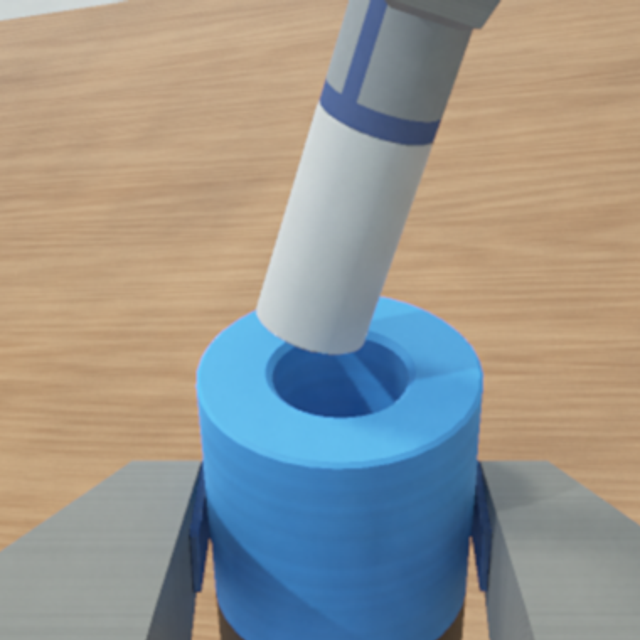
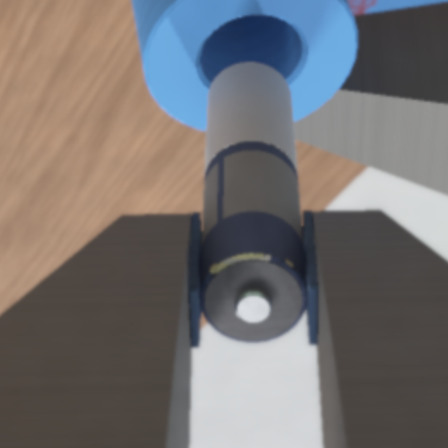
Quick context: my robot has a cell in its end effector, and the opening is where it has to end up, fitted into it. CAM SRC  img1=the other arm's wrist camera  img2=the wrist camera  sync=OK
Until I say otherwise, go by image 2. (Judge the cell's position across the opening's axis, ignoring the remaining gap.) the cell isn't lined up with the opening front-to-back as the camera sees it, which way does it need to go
forward, toward the camera

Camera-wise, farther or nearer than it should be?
Farther

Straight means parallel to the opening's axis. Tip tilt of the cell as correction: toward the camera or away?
As correction, the tip should be tilted 18° toward the camera.

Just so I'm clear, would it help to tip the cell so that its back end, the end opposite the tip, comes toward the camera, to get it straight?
No

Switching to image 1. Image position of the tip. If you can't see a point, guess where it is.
(309, 327)

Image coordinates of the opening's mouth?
(340, 370)

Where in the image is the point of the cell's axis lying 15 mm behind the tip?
(357, 181)

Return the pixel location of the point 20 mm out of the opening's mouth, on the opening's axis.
(339, 183)

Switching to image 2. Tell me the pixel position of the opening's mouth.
(252, 58)

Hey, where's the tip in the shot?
(249, 99)

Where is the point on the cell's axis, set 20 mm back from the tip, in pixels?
(251, 178)

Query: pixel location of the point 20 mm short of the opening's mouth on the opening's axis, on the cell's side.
(281, 172)

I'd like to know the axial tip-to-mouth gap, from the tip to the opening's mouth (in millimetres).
4

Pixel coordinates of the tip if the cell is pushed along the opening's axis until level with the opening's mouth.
(244, 76)

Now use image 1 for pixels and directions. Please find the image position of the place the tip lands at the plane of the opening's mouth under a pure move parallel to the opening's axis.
(310, 363)
